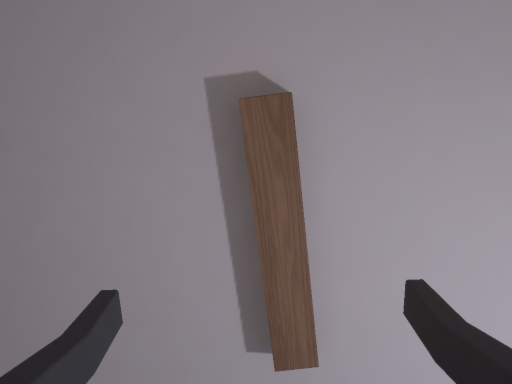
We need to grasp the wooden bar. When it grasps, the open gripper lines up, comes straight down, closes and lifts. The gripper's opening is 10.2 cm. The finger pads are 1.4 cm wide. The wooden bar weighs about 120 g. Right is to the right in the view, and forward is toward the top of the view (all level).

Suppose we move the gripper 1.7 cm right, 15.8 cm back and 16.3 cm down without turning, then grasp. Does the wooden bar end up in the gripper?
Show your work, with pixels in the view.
Open fingertips: (218, 365) and (336, 361)
Their height above the table: 1.4 cm
Way in: clear.
The fingers overlap it by 1.0 cm from their tips.
Width at the pads: 3.6 cm
Once gripped, the pads press on it head-on.
Weight: about 120 g
Center of mass: (281, 240), 11.1 cm horizontally from the middle of where it's gripped
The pads can hold that.
Answer: Yes
